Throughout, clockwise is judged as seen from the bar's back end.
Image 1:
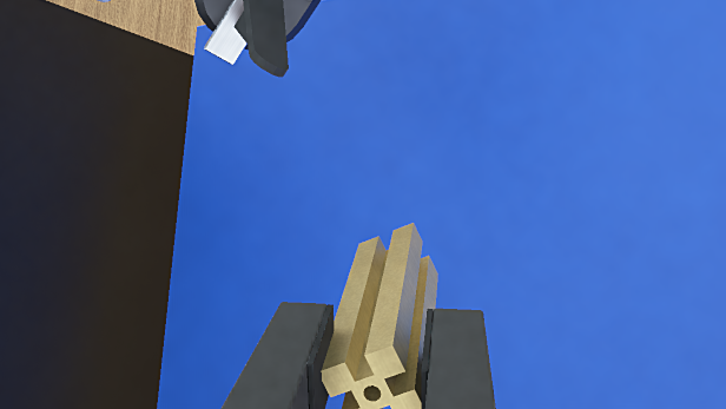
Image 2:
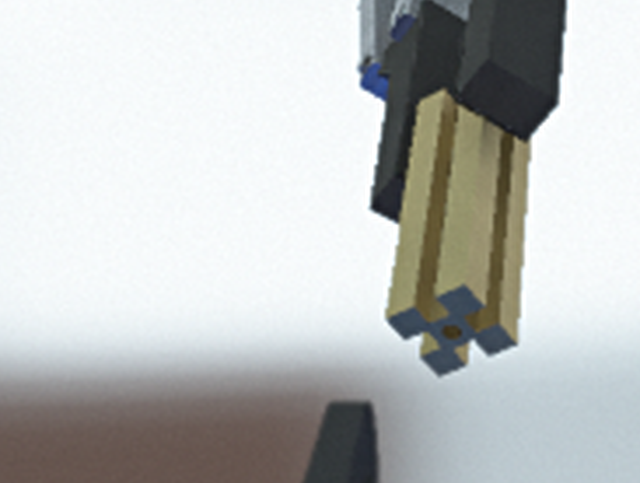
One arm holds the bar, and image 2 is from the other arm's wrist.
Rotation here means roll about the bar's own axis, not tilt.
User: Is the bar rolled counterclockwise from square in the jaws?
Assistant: yes

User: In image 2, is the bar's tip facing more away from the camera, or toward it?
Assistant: toward

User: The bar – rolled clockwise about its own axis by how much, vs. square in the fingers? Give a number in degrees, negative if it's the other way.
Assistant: -24
